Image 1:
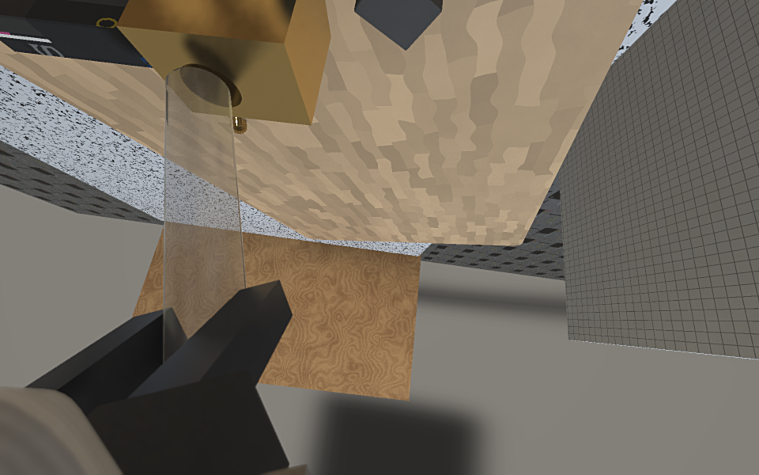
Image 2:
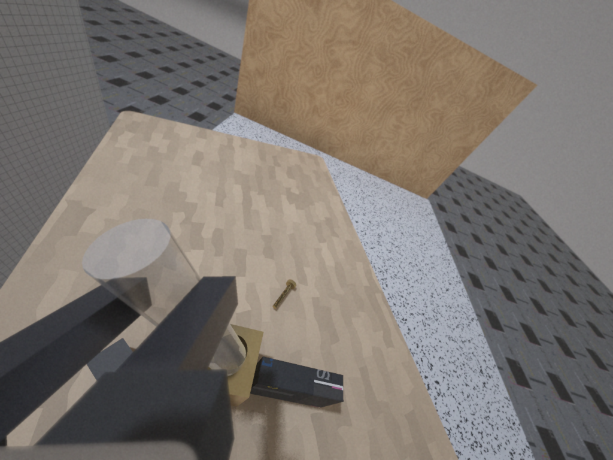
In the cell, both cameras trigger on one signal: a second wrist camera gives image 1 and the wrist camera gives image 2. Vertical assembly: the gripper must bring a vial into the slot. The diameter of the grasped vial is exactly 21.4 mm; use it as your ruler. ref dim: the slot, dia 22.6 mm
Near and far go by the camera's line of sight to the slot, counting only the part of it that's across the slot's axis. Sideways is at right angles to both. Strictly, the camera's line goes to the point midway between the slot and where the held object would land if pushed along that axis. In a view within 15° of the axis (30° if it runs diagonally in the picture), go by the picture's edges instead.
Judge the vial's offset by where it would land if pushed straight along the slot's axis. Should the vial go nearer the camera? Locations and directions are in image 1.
No
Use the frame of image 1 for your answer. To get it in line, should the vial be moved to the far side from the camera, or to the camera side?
To the far side from the camera, 4 mm.
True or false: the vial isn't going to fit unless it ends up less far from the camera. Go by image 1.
False
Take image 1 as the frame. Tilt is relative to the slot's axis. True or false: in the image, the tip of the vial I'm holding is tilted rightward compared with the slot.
False
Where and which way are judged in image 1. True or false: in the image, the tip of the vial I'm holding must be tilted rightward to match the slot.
True
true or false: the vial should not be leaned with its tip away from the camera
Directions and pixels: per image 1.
true
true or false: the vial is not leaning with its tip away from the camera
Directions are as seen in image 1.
false
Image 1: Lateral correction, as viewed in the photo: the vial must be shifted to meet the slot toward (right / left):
Right
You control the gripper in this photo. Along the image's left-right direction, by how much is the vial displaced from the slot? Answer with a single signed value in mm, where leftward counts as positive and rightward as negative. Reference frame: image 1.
+4 mm
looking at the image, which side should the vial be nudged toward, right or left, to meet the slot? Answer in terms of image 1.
right
